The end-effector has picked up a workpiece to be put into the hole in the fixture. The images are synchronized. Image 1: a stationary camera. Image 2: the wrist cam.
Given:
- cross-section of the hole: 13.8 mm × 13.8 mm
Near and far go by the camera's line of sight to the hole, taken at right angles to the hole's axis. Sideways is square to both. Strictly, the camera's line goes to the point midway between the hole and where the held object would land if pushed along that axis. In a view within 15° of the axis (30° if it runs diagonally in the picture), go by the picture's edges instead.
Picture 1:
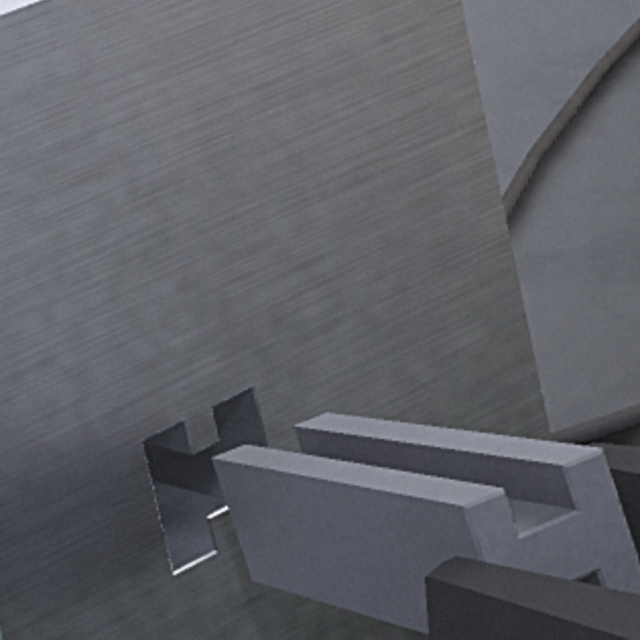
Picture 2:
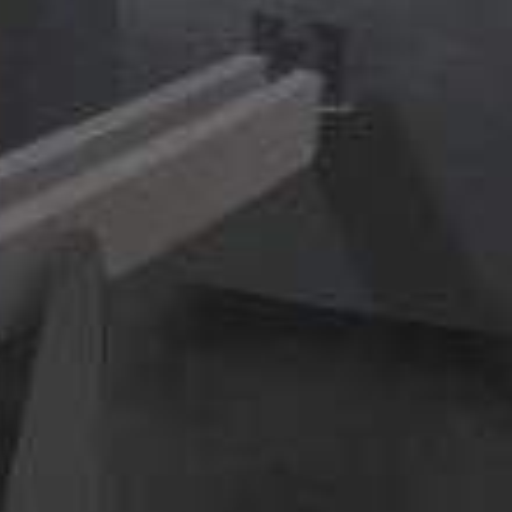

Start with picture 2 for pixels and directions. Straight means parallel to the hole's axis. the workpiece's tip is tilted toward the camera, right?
no
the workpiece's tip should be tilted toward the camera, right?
yes
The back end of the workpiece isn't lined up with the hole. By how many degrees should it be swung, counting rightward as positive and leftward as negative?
+19.7°
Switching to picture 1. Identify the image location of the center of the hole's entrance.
[214, 479]
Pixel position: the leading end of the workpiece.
[288, 495]
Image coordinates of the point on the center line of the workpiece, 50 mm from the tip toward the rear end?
[491, 539]
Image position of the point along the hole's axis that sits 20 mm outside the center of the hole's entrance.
[343, 514]
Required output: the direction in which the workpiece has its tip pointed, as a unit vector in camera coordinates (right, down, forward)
[-0.33, 0.08, 0.94]
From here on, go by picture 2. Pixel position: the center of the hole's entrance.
[297, 62]
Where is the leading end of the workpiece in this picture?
[279, 105]
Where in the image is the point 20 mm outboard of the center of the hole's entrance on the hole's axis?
[256, 141]
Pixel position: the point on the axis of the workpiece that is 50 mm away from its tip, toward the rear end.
[28, 232]
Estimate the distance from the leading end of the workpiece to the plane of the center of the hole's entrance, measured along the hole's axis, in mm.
11.1 mm
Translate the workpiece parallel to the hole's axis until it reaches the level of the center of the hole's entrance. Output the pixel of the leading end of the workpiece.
[301, 63]
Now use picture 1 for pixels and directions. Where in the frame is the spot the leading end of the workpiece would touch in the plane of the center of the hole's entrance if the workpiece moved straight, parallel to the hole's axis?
[218, 477]
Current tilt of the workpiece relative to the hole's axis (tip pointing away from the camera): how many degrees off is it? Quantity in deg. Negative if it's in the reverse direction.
20.4
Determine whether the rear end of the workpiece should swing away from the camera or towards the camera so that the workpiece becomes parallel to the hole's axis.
Away
